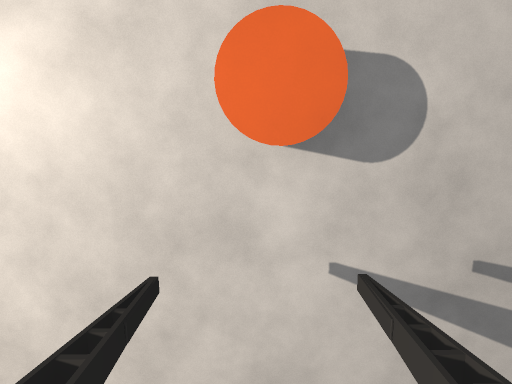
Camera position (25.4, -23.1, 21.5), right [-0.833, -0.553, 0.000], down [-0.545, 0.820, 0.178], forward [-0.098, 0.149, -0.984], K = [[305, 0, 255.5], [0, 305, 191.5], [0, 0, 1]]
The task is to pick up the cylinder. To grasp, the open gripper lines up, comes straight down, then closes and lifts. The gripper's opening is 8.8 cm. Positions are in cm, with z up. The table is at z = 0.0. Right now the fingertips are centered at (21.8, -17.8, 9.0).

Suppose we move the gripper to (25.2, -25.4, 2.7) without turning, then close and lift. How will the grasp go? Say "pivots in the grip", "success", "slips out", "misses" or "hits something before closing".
success
